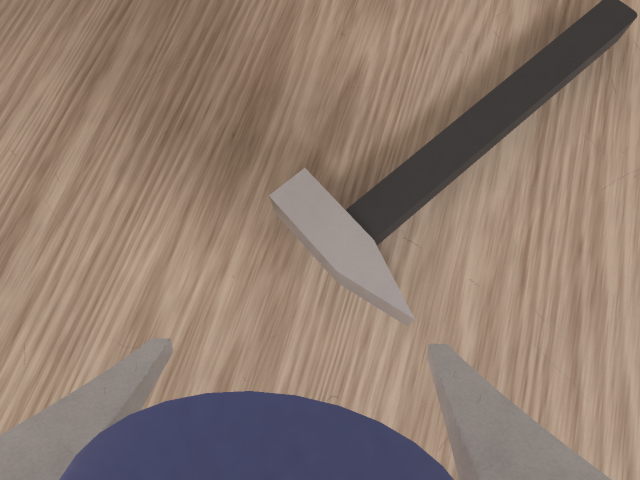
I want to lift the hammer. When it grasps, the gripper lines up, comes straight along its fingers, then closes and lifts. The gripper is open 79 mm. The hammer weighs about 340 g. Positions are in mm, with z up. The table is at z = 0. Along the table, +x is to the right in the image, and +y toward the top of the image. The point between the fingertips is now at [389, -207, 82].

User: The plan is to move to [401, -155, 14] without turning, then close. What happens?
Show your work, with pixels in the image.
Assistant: Open fingertips: [255, 249] and [417, 251]
Their height above the table: 14 mm
Way in: clear.
The fingers overlap it by 14 mm from their tips.
Width at the pads: 34 mm
Once gripped, the pads press on it about 10° from head-on.
Weight: about 340 g
Center of mass: [357, 223]
The pads can hold that.
Answer: It's held firmly, and lifts cleanly.

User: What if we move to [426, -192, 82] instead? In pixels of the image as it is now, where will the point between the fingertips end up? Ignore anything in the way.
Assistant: [416, 298]

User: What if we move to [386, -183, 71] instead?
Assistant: [293, 279]

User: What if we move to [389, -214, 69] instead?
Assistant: [301, 373]

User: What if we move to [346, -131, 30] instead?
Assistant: [220, 195]

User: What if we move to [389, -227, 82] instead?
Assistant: [297, 419]

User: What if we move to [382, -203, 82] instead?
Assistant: [275, 335]

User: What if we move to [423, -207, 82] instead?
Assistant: [408, 347]

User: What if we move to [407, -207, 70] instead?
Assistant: [354, 350]
